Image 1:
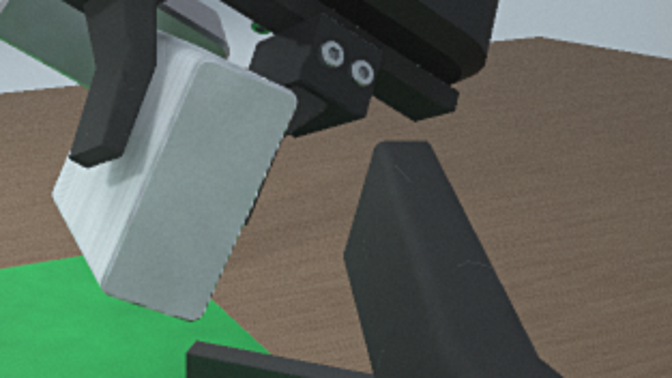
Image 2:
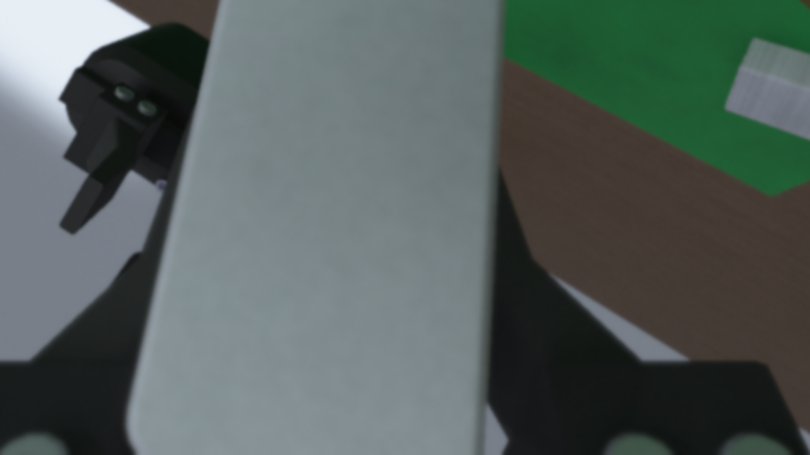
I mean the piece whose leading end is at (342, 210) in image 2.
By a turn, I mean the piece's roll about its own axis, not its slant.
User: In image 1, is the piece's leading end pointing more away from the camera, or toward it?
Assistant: toward
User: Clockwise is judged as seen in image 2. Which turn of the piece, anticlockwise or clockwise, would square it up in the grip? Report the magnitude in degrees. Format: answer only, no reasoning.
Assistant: 7.9 deg anticlockwise
